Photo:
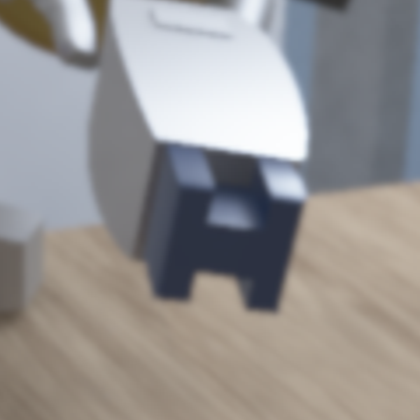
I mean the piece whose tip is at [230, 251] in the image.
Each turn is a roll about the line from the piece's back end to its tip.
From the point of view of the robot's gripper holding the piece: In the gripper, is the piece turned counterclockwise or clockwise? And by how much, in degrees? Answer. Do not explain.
8 degrees clockwise

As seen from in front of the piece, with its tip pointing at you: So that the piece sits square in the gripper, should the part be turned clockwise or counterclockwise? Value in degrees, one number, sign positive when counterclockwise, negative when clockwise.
-8

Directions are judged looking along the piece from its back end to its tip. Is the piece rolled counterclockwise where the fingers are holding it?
no
